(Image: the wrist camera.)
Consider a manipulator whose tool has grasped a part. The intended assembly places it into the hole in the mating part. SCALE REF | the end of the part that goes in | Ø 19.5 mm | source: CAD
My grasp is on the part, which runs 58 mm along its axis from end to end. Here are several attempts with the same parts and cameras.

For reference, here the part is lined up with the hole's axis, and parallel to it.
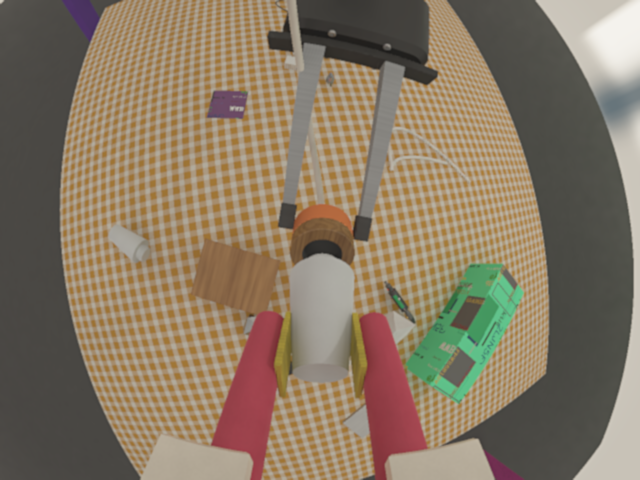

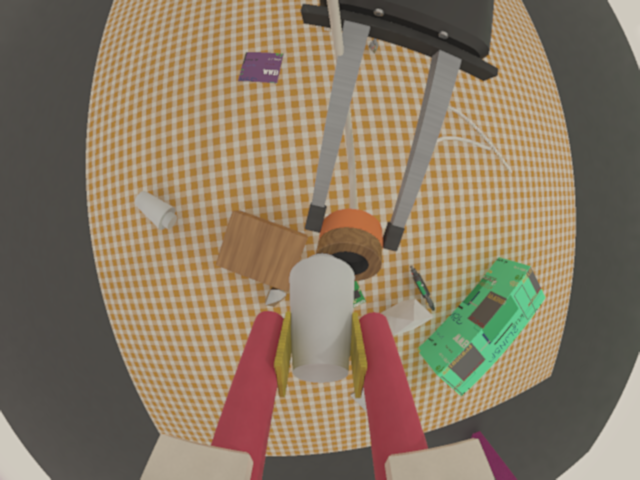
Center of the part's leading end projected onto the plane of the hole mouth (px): (323, 260)

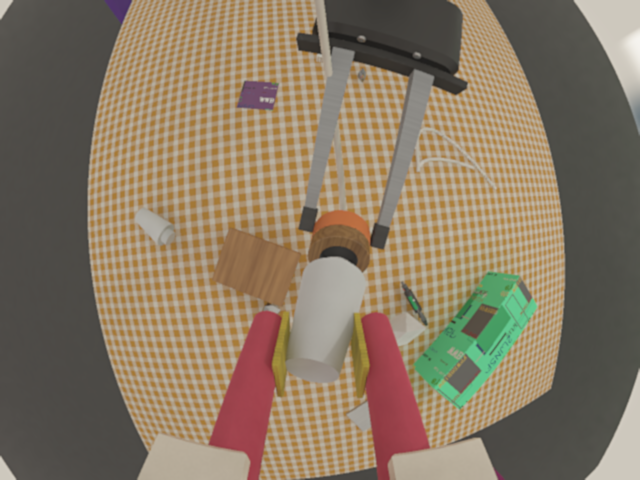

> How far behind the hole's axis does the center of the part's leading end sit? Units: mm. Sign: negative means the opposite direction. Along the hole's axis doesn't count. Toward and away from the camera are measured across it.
-4.9
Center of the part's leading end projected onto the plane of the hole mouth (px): (338, 253)

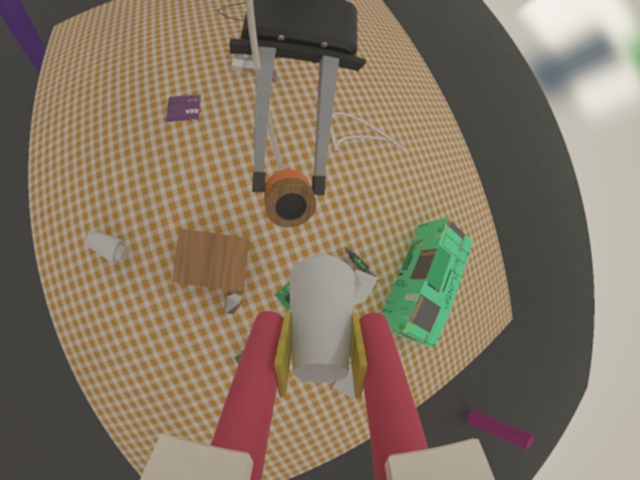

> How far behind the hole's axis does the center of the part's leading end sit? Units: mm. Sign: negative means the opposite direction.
1.7
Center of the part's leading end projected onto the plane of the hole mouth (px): (303, 206)

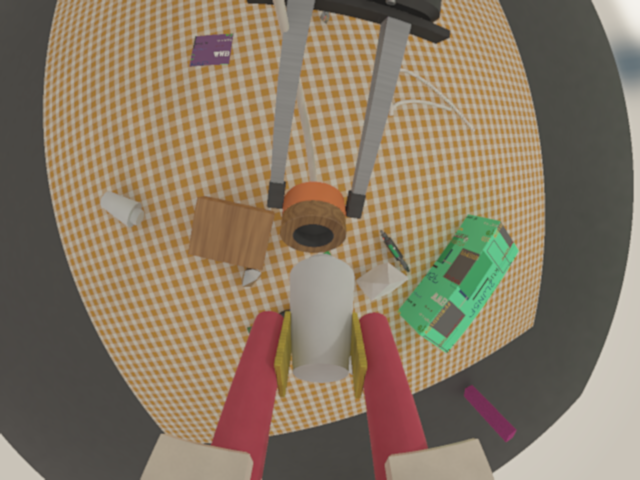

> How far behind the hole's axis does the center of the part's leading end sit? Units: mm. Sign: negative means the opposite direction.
5.0
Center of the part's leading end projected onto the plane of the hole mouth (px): (322, 241)

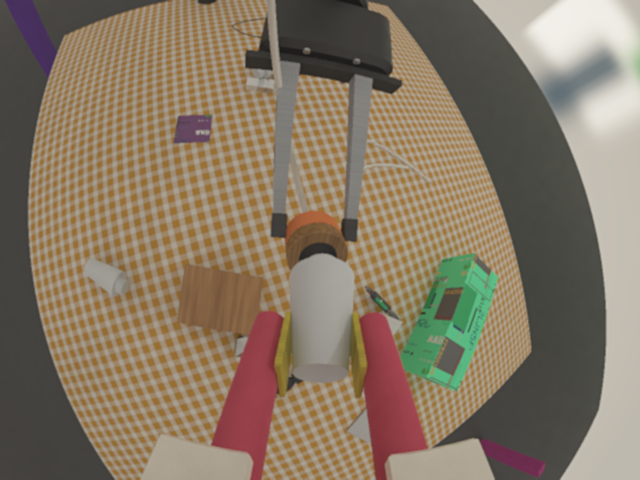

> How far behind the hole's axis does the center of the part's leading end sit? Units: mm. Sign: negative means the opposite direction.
-4.7
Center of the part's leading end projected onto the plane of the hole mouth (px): (318, 251)

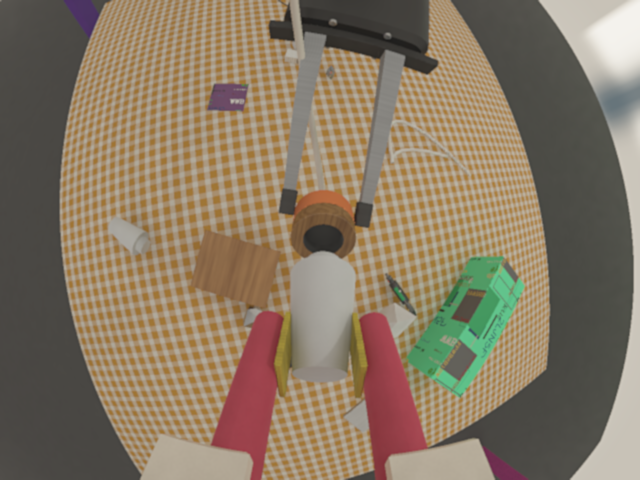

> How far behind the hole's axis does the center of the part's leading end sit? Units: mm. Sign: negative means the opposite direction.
4.5
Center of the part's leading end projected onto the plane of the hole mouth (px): (323, 246)
